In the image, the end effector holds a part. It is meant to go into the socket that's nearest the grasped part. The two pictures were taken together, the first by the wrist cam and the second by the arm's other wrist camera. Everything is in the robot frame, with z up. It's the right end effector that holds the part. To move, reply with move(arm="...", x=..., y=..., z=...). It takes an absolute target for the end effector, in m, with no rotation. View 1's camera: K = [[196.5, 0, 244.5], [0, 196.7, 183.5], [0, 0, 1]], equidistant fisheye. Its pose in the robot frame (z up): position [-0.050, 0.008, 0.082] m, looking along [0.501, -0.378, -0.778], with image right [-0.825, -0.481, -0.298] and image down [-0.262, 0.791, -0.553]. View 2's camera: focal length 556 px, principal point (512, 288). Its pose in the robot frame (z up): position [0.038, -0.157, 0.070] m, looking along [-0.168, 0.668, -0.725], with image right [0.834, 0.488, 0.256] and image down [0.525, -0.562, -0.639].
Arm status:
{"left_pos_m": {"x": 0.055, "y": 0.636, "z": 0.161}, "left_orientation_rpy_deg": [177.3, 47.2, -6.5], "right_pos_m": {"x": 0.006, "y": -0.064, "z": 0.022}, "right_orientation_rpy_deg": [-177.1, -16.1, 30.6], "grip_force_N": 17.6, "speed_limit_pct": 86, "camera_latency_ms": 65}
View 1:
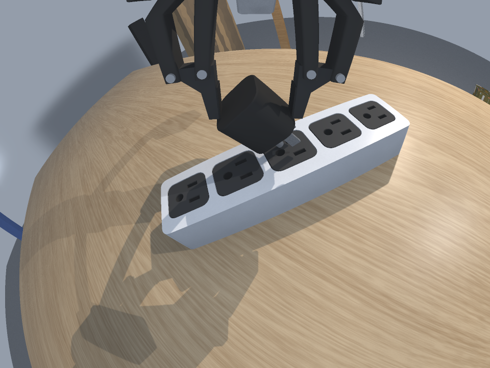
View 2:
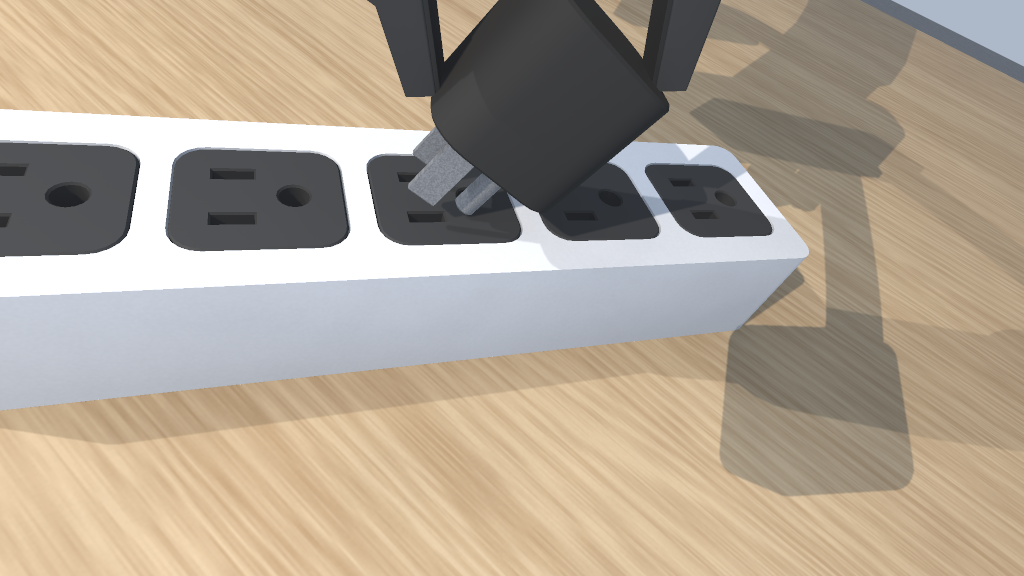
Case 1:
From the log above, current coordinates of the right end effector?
{"x": 0.006, "y": -0.064, "z": 0.022}
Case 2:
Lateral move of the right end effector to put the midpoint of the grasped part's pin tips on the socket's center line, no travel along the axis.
move(arm="right", x=0.005, y=-0.060, z=0.022)
